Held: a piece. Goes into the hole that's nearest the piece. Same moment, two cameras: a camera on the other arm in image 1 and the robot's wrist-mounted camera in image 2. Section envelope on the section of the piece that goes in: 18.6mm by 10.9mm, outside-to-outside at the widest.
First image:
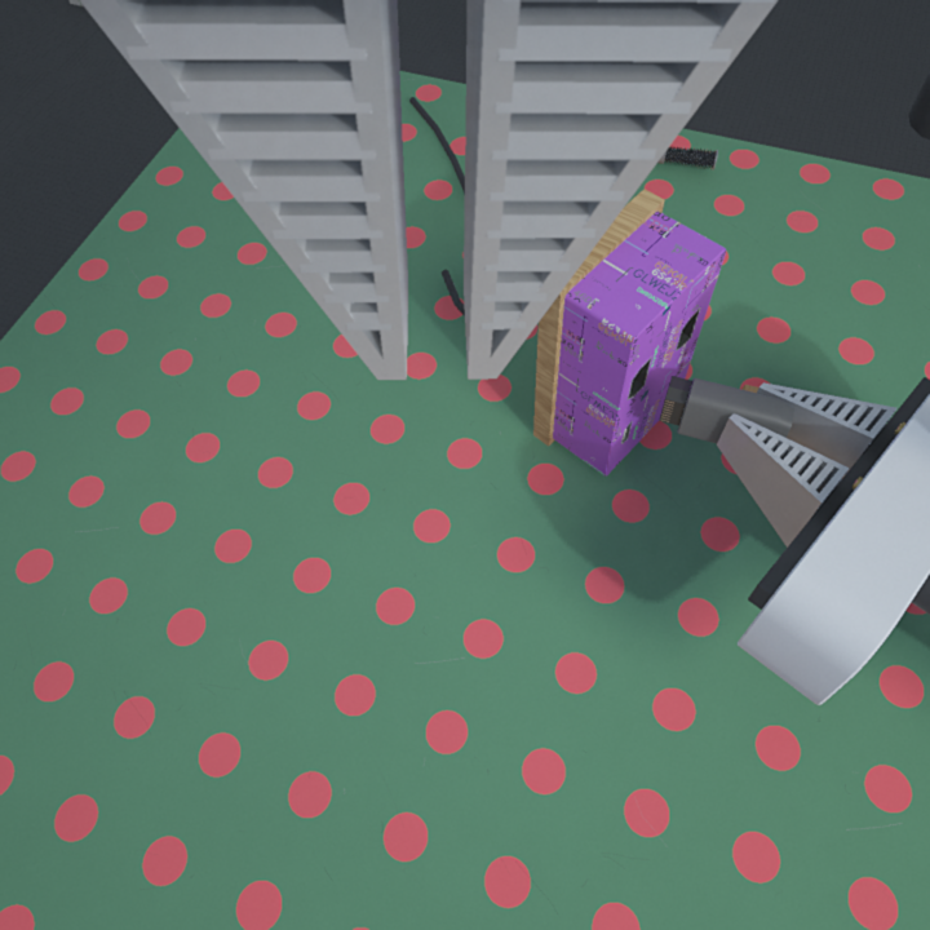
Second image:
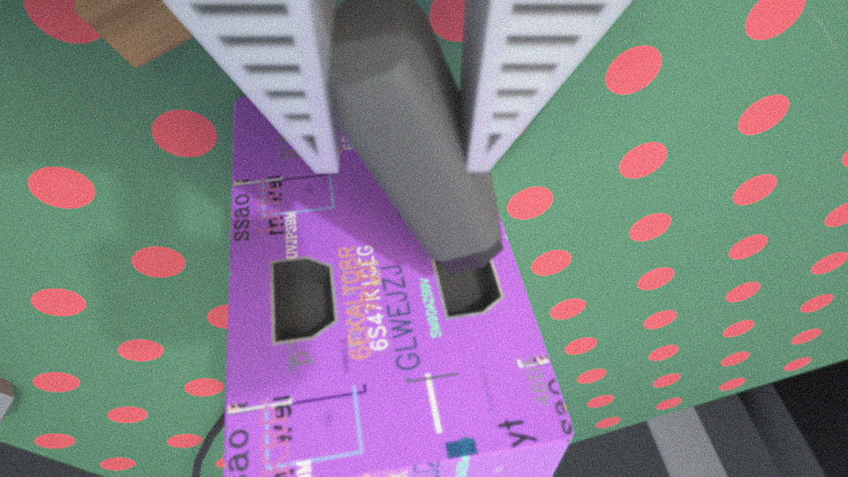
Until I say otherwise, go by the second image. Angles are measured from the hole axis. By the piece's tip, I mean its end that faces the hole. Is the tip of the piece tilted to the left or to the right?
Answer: The tip is tilted to the right.
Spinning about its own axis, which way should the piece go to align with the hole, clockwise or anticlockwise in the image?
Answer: It should go anticlockwise.
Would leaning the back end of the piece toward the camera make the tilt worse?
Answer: Yes
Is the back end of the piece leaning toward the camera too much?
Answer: Yes
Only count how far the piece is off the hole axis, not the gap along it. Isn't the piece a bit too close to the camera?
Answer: No
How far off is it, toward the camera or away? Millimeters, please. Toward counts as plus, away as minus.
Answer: -1.0 mm
